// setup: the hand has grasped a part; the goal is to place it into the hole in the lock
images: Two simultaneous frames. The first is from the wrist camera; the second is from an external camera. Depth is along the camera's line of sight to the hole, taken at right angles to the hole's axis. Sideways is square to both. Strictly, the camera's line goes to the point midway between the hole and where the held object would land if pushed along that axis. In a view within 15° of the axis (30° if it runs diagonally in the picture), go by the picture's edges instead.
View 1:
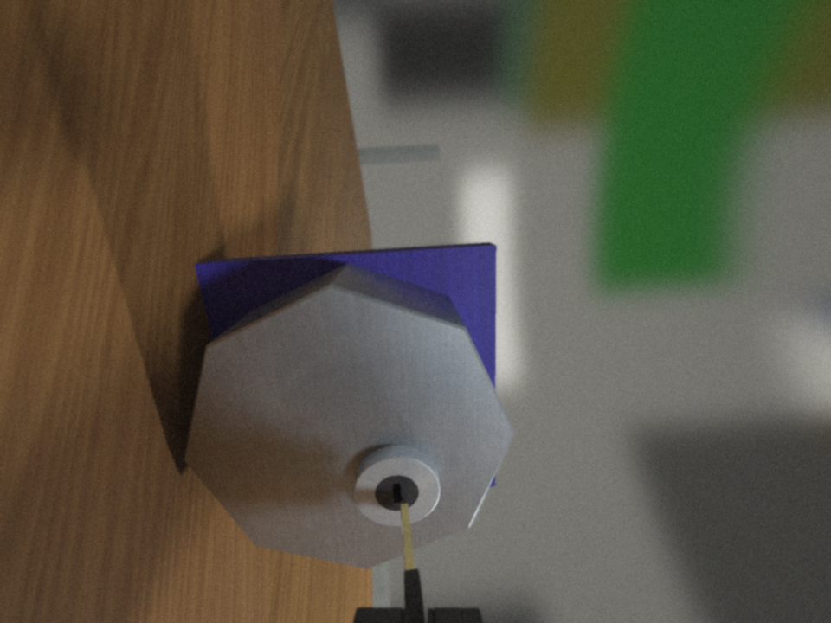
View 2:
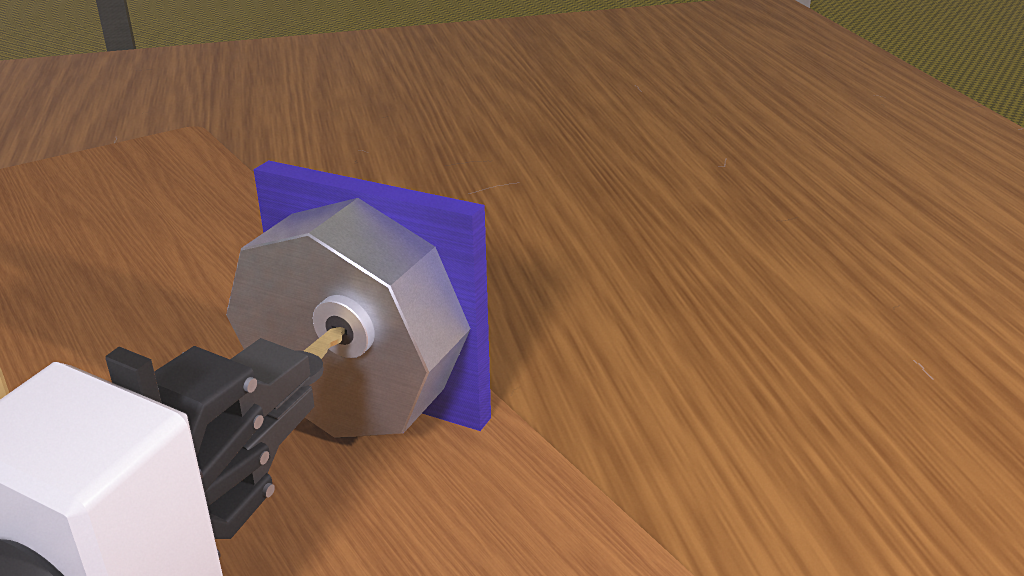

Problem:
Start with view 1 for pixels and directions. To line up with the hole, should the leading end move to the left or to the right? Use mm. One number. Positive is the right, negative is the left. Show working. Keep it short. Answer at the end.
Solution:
Leading end at x=403, y=503, hole at x=397, y=493
Gap along the axis ≈ 1.4 mm
Pushed straight in, it lands at x=403, y=499
Its miss has a component of 6.6 px to the right
Scale that way ≈ 3.5 px/mm
Offset = 6.6 / 3.5 = 1.9 mm
Answer: -1.9

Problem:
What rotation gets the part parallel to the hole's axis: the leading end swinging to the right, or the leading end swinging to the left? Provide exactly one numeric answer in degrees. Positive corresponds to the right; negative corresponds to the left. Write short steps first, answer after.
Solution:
Leading end at x=403, y=503
20 mm back along its center line: x=410, y=576
If it were straight, that would be at x=404, y=575
The difference has a component of 5.6 px to the right
At about 4.36 px/mm, that's 5.6 / 4.36 = 1.3 mm
Its back end leans asin(1.3 / 20) = 4° that way, so its leading end points to the left
Answer: 4

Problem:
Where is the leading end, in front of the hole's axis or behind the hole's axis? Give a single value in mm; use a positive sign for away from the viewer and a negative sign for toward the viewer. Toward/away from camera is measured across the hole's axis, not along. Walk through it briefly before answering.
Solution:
View 1: leading end at x=403, y=503, hole at x=397, y=493
View 2: leading end at x=342, y=329, hole at x=339, y=330
Let g be the gap along the axis, d the offset away from view 1's camera, and s the offset to the right in view 1
s ≈ 1.9 mm
In view 1 it looks 2.7 mm out along the axis: 0.7 g + 0.72 d - 0.01 s = 2.7
In view 2 it looks -0.9 mm out along the axis: 0.75 g - 0.43 d - 0.51 s = -0.9
Solving: g = 1.4 mm, d = 2.4 mm
Answer: 2.4

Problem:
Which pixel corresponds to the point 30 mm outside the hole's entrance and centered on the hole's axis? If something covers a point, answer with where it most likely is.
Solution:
x=395, y=609

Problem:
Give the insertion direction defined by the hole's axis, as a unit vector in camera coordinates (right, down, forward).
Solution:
[-0.05, -0.28, 0.96]

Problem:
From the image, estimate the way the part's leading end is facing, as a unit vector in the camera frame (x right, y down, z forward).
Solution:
[-0.11, -0.31, 0.94]

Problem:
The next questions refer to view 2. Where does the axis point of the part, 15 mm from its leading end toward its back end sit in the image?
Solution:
x=319, y=348

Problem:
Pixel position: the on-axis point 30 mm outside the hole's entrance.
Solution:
x=290, y=372

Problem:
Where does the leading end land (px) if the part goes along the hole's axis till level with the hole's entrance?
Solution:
x=344, y=328

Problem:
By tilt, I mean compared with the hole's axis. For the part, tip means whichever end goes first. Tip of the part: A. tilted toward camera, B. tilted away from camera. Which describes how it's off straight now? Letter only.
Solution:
B

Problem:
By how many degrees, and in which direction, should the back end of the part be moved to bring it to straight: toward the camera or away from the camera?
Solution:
4°, away from the camera
